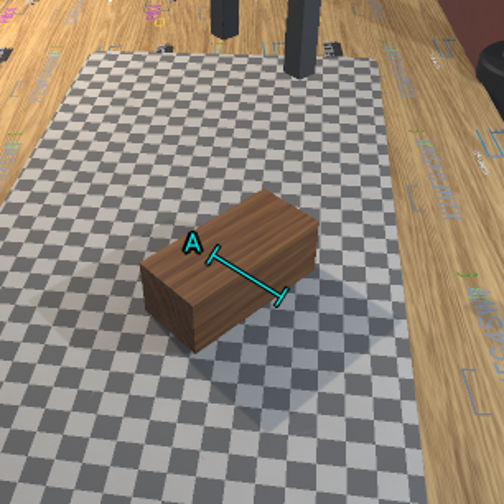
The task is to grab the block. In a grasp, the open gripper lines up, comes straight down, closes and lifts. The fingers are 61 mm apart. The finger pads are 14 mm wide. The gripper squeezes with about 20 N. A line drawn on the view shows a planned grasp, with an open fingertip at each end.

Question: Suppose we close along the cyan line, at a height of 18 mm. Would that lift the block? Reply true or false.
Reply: false
